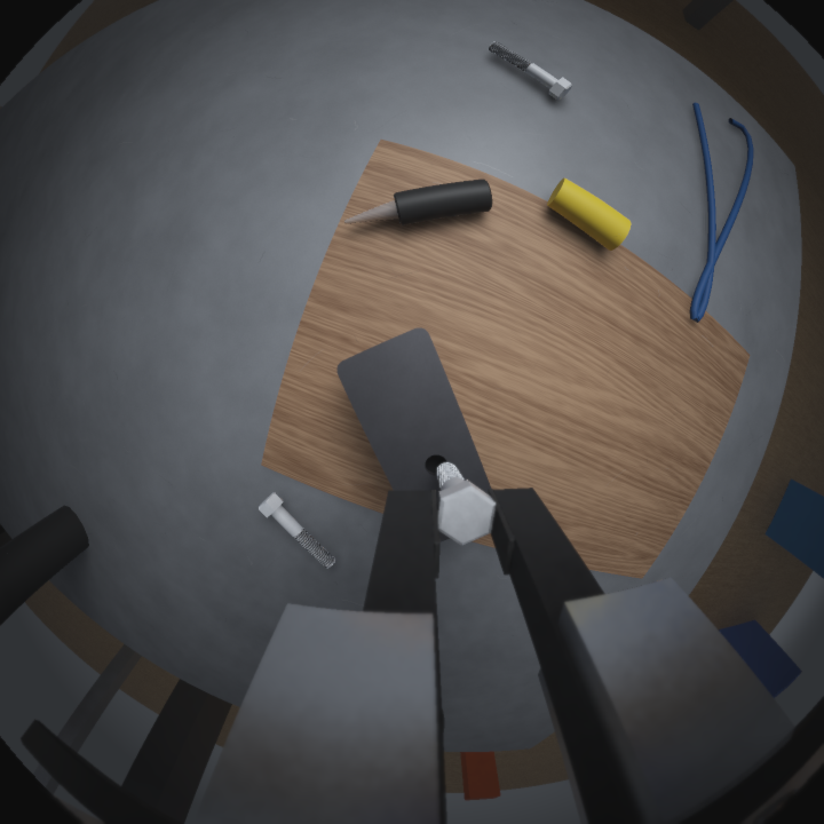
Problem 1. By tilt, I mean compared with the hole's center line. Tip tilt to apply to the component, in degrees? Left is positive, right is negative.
-2°
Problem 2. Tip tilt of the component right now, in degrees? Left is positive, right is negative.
+2°
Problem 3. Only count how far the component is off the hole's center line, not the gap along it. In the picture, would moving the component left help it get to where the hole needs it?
Yes
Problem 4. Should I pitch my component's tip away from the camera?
No.
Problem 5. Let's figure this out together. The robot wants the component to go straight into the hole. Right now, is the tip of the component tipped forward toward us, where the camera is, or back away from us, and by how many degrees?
Back away from us, 12 degrees.
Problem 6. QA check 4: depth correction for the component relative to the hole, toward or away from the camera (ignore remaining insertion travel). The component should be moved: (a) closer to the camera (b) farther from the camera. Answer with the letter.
a
